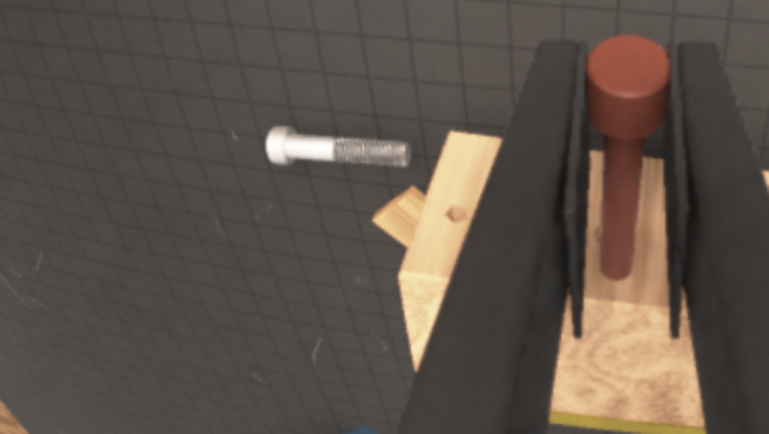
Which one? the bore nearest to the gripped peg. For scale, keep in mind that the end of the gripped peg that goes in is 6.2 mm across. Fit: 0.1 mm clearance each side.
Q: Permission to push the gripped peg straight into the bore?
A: No. Swing the gripped peg's rear end 10.9 deg away from the camera, pivoting on its tip. Move the gripped peg 2 mm left and 11 mm away from the camera. Then slide it straight in.

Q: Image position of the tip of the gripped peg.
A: [616, 266]

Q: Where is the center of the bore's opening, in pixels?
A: [610, 234]

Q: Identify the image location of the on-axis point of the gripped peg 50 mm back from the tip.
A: [627, 89]

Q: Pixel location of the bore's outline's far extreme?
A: [611, 223]

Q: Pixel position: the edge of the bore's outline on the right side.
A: [626, 236]

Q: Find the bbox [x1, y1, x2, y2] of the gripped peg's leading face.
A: [599, 252, 632, 280]

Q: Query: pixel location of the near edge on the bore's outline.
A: [608, 246]

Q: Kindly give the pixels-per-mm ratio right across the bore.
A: 5.0

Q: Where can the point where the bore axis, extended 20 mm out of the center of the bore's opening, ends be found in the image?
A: [618, 161]

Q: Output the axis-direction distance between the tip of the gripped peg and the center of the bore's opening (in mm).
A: 3 mm

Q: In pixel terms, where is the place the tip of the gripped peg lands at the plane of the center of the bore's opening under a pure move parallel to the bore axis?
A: [615, 276]
